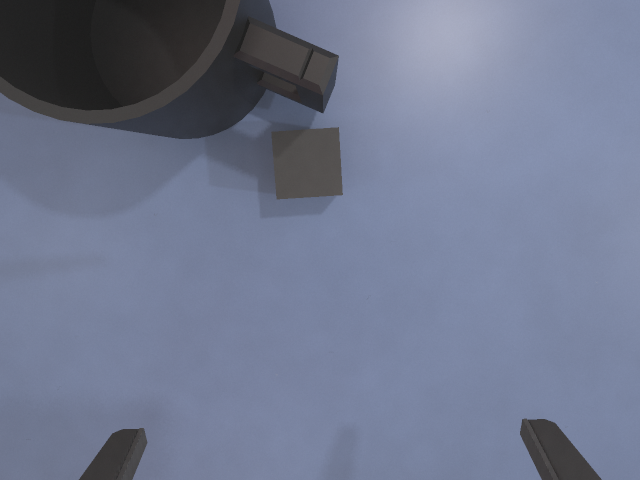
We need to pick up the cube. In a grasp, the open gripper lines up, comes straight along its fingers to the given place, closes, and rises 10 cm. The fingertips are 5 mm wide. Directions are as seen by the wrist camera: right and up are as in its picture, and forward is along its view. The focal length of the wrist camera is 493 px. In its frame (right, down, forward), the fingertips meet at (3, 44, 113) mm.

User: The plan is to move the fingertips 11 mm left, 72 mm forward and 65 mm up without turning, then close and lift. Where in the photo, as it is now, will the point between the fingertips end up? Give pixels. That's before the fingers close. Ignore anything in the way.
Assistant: (298, 184)

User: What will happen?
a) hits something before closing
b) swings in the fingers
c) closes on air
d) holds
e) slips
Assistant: c
